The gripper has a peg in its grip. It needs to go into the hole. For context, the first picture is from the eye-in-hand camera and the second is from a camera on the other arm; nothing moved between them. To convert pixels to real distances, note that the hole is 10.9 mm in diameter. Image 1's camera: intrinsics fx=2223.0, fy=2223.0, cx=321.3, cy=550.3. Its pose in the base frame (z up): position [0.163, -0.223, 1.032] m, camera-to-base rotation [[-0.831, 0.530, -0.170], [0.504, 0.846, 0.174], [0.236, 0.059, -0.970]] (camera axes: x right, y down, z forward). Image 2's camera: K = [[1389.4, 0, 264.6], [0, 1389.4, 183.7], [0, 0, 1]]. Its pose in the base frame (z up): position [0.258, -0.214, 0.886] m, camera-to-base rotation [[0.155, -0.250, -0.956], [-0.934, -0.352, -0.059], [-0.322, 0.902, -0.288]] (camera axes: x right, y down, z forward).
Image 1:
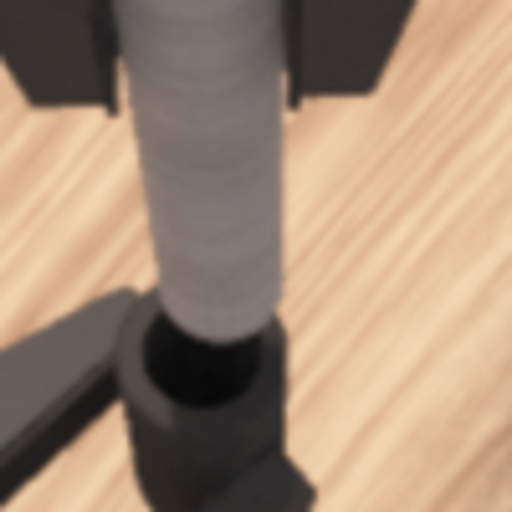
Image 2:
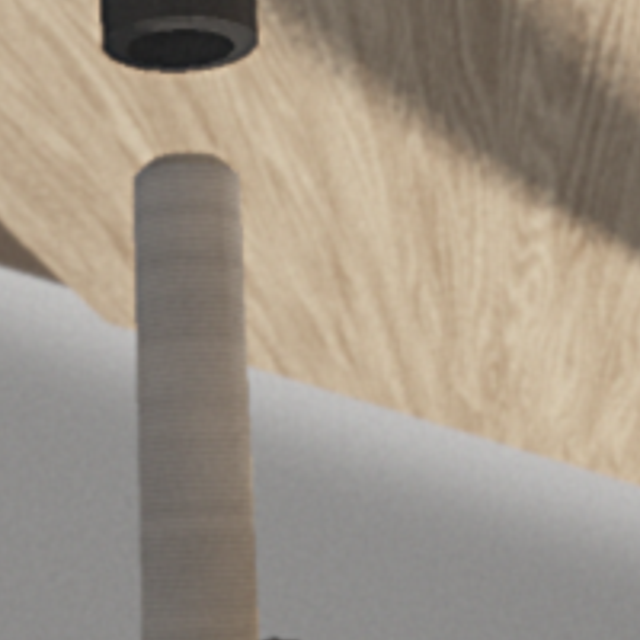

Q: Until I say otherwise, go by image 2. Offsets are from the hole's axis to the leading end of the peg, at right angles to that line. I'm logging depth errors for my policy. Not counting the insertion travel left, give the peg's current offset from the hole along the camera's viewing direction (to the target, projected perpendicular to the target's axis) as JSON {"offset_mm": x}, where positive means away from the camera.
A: {"offset_mm": 2.6}
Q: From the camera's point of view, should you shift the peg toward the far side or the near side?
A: The near side
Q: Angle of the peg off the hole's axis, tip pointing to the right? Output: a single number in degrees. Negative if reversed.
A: 1
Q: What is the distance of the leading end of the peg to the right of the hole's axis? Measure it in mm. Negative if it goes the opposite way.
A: 0.1
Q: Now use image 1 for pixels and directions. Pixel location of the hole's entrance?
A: (202, 352)
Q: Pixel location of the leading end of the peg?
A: (222, 287)
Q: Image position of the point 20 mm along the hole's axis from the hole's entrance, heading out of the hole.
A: (196, 264)
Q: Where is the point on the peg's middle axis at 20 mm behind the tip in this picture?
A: (214, 193)
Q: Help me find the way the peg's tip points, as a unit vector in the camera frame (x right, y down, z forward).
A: [-0.01, 0.24, 0.97]
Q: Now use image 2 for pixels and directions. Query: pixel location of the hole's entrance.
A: (180, 48)
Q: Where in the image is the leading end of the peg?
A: (185, 162)
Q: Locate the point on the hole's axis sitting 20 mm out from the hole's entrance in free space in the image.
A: (188, 247)
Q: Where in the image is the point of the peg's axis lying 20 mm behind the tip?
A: (192, 364)
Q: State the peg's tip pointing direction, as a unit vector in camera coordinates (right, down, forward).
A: [-0.04, -0.96, 0.27]
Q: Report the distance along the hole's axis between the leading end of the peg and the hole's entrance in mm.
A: 10.9 mm
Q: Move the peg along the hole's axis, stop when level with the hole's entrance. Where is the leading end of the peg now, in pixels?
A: (181, 57)
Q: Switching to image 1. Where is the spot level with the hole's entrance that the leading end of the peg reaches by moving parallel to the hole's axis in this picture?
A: (224, 333)
